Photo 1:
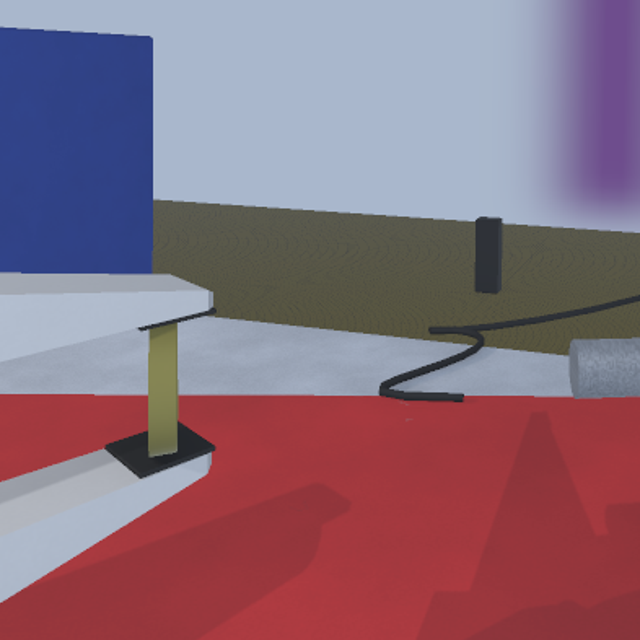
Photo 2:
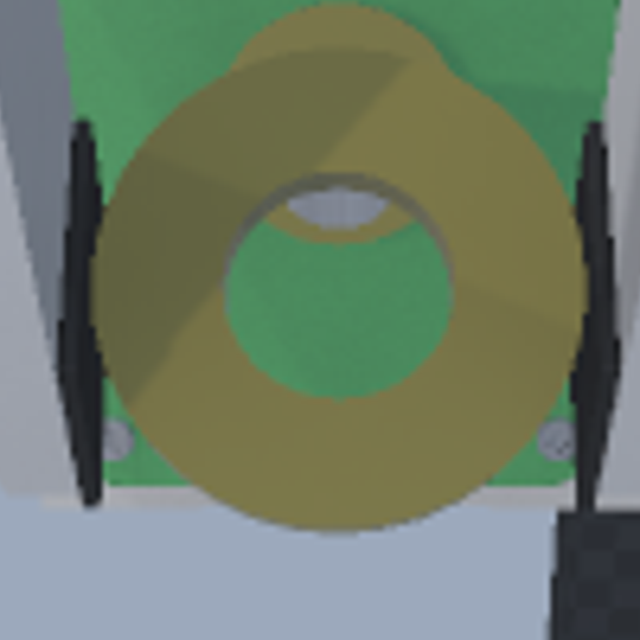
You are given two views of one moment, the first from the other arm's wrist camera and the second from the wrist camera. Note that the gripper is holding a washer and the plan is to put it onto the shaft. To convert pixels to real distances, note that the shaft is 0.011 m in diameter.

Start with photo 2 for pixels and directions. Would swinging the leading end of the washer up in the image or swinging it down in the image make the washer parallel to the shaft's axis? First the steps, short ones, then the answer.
Leading end at [338, 298]
10 mm back along its center line: [339, 266]
If it were straight, that would be at [338, 327]
The difference has a component of 59.5 px up in the image
At about 20.04 px/mm, that's 59.5 / 20.04 = 3.0 mm
Its rear end leans asin(3.0 / 10) = 17° that way, so its leading end points down in the image
=> Up
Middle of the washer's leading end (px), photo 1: [177, 379]
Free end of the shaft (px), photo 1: [573, 368]
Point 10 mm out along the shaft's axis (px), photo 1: [523, 370]
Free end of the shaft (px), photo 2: [338, 163]
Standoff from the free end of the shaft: 75.5 mm
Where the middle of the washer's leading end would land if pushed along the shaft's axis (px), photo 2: [338, 172]
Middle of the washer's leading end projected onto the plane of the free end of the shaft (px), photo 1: [573, 367]
